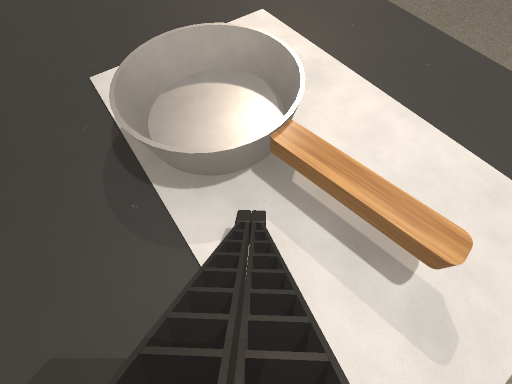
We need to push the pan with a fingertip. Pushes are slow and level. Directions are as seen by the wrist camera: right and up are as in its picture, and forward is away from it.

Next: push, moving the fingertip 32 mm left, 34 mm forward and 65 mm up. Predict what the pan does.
It slides, and turns clockwise by about 15° (seen from above).

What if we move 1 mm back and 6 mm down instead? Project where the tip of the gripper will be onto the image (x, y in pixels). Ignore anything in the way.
(251, 230)

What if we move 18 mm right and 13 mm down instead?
(280, 242)

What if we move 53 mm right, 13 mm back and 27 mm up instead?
(346, 175)
